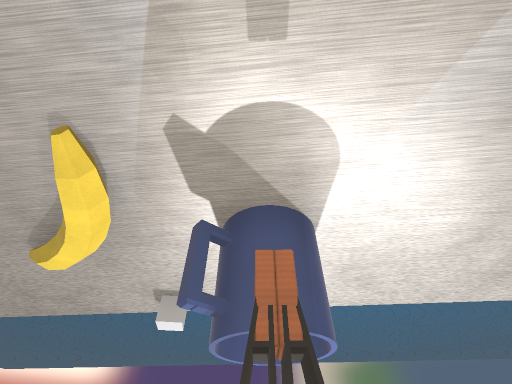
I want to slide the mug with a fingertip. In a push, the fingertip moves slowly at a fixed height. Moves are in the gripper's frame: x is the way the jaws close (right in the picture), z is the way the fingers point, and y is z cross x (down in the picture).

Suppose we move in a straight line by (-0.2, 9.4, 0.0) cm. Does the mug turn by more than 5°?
No

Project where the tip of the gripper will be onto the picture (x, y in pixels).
(265, 330)

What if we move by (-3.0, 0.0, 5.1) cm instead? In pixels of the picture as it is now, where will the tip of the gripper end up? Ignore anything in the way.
(218, 182)

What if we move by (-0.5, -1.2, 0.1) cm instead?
(261, 243)

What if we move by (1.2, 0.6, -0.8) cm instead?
(301, 283)

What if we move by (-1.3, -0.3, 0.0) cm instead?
(243, 257)

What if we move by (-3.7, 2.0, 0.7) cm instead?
(199, 269)

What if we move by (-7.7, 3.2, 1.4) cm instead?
(135, 269)
